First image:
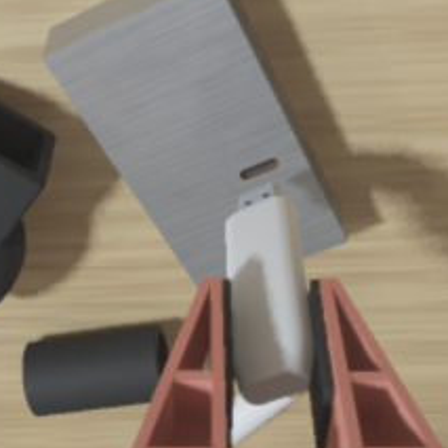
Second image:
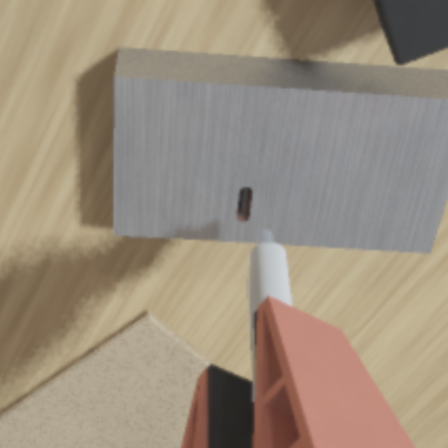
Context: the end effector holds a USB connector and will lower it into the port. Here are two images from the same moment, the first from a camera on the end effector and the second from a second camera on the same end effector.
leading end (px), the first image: (258, 193)
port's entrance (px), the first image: (259, 169)
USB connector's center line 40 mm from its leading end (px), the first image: (271, 350)
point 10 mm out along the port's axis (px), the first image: (261, 199)
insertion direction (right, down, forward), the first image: [0.00, -0.67, 0.74]
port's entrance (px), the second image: (244, 204)
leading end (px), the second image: (263, 246)
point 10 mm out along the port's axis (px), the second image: (246, 234)
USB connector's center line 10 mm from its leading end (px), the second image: (266, 280)
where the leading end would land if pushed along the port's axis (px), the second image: (260, 208)
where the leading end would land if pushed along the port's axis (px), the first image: (255, 155)
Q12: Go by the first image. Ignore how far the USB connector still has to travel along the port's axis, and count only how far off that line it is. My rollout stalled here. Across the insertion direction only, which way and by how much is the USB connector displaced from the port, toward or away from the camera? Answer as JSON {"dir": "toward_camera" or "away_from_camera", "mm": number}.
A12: {"dir": "toward_camera", "mm": 3}
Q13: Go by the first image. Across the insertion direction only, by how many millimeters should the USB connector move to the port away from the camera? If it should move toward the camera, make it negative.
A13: +3 mm
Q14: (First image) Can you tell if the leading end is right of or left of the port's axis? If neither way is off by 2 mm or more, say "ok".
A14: ok
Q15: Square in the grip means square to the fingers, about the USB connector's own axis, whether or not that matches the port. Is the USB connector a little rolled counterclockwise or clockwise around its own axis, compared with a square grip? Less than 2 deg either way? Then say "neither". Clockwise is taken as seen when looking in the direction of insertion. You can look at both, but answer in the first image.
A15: counterclockwise
